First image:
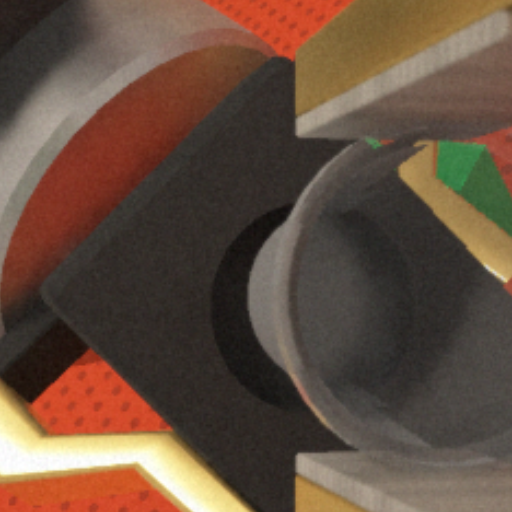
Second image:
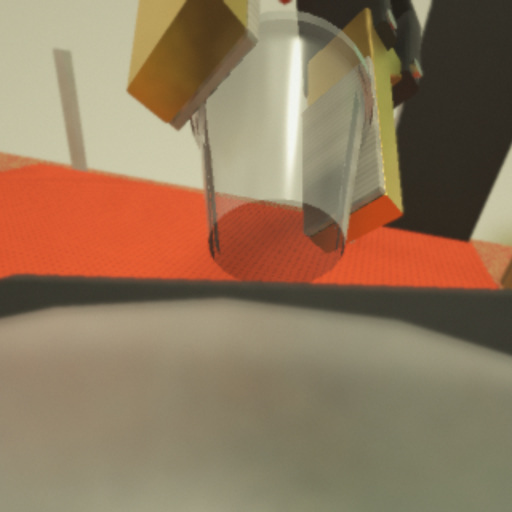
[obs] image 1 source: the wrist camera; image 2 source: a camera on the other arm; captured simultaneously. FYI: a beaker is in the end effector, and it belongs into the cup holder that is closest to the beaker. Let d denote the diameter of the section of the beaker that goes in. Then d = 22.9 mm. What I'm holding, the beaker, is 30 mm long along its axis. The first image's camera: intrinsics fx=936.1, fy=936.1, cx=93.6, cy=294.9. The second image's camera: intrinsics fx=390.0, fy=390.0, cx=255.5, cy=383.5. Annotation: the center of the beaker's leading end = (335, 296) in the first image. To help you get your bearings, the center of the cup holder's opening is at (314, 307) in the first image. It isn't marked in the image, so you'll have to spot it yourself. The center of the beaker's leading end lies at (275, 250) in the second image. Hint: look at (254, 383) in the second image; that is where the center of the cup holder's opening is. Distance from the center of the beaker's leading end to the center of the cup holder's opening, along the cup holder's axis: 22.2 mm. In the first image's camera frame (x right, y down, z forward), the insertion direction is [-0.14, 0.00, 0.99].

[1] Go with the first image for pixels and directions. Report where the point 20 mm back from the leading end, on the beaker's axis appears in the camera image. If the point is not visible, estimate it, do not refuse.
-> (406, 295)
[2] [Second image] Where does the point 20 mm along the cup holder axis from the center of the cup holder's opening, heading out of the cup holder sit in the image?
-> (258, 279)
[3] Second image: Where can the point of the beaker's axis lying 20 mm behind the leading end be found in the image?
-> (278, 159)
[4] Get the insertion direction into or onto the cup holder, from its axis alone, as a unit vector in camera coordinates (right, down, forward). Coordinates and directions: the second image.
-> [-0.03, 0.94, -0.33]
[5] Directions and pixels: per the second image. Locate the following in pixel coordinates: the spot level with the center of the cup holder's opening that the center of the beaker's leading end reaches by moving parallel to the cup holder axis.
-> (273, 372)
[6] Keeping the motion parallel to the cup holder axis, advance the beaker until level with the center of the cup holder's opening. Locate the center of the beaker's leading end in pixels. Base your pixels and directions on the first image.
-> (277, 296)
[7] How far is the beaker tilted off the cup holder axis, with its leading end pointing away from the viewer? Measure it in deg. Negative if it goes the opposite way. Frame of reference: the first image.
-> 1
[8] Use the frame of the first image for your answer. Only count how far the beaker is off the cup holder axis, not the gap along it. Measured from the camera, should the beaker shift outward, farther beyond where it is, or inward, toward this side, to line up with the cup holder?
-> Outward
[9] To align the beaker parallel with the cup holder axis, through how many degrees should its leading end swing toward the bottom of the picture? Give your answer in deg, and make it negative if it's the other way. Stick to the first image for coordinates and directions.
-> 0
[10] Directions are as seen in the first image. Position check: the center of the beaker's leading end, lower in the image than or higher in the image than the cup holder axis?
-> Higher
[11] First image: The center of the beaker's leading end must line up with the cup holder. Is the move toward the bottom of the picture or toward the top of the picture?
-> Down
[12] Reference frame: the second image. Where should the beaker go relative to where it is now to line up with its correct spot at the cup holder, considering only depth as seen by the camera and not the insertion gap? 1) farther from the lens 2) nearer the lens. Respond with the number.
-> 1
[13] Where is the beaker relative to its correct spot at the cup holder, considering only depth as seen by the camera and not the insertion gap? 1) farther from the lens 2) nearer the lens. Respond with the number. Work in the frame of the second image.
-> 2
